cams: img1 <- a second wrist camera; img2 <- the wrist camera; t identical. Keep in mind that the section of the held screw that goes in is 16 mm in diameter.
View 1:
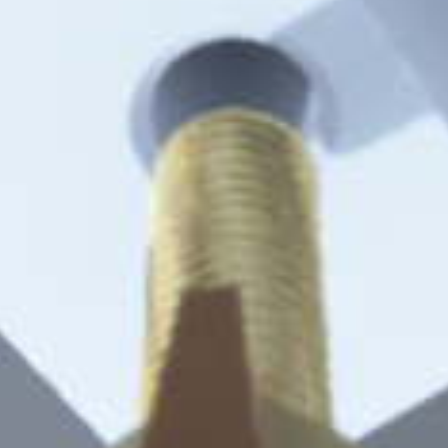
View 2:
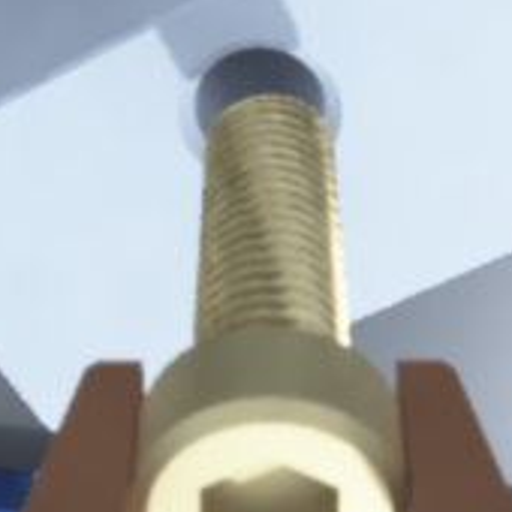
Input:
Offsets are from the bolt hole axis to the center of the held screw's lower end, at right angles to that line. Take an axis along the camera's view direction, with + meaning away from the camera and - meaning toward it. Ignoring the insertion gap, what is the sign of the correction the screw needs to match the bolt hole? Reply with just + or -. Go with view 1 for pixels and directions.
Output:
-

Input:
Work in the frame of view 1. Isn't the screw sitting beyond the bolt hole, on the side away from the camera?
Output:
Yes

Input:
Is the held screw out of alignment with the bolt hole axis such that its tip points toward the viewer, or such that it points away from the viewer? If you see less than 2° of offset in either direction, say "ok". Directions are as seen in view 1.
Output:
ok
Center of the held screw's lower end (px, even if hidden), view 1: x=235, y=179
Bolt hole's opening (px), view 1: x=234, y=123
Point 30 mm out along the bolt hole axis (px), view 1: x=233, y=290
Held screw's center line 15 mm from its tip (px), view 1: x=235, y=264
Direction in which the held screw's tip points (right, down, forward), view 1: [0.00, -0.55, 0.83]
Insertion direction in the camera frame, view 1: [0.00, -0.55, 0.83]
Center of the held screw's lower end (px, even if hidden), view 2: x=269, y=149
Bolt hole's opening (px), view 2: x=259, y=114
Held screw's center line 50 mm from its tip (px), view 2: x=269, y=411
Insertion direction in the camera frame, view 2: [0.00, -0.55, 0.83]
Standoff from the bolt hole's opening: 8.8 mm
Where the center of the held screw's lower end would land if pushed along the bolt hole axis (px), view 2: x=269, y=114
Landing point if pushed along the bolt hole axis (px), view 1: x=235, y=134
